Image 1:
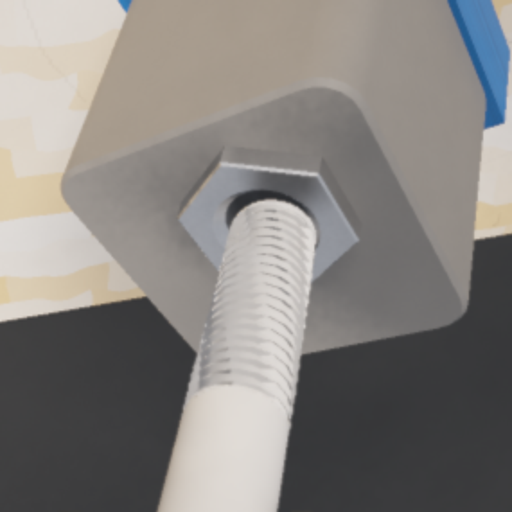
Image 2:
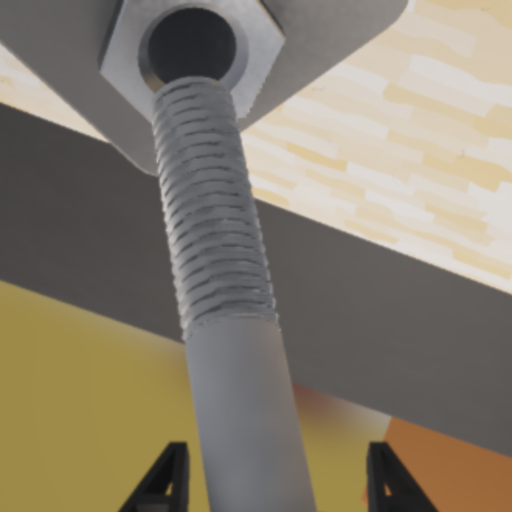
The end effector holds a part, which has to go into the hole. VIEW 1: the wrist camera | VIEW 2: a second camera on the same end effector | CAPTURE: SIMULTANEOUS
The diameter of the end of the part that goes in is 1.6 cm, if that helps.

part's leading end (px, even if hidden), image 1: (273, 236)
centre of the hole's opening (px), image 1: (266, 230)
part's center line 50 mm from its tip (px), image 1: (232, 435)
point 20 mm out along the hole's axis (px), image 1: (246, 313)
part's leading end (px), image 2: (191, 106)
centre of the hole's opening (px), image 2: (194, 57)
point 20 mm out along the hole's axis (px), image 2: (213, 124)
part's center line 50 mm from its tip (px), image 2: (234, 351)
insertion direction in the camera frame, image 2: [-0.20, -0.80, 0.56]
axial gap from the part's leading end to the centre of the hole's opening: 6.4 mm
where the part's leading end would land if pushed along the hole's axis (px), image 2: (186, 85)
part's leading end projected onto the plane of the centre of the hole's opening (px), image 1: (279, 210)
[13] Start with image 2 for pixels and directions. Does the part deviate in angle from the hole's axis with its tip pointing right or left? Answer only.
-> right
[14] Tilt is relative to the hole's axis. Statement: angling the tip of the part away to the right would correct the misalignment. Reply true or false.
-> false
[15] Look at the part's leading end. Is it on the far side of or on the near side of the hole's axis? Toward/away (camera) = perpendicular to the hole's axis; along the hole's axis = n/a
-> far side
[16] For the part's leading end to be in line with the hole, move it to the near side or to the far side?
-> near side
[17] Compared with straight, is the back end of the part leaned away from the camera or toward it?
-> Away from the camera
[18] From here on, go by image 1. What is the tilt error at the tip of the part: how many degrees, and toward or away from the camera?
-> 13° away from the camera
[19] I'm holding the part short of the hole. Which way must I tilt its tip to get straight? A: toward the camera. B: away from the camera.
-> A
